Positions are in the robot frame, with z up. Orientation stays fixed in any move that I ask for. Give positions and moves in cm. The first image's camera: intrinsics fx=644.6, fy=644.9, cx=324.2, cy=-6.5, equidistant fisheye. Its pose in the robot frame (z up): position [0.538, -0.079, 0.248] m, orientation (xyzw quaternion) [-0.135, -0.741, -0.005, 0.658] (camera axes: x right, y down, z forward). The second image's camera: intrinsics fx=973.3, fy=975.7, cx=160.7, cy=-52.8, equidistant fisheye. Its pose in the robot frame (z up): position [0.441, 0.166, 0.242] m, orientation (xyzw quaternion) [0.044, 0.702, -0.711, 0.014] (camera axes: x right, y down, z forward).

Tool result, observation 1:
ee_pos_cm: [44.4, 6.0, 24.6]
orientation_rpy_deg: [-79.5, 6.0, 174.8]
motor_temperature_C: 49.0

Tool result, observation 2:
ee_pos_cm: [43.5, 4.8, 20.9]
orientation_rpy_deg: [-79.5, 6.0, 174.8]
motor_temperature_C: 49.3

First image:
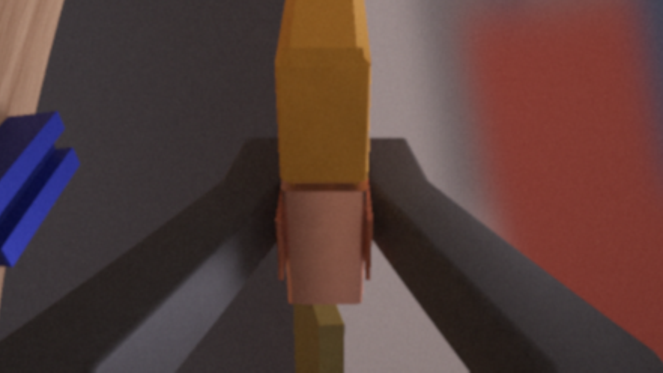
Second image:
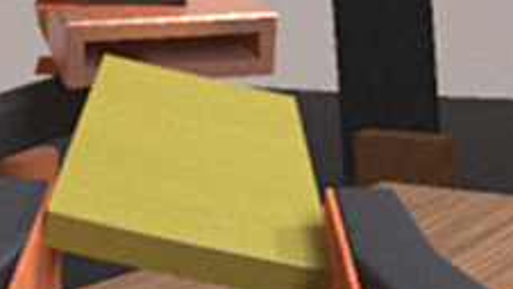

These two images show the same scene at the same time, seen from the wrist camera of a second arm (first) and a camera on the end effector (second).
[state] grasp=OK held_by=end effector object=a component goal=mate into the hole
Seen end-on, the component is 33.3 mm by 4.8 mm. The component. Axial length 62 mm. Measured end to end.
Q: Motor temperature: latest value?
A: 49.3 C
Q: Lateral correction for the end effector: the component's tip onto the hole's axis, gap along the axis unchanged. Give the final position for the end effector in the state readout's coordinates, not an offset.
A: [43.5, 4.8, 21.1]
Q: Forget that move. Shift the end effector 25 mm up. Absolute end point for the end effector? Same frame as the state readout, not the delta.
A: [43.5, 4.8, 23.4]
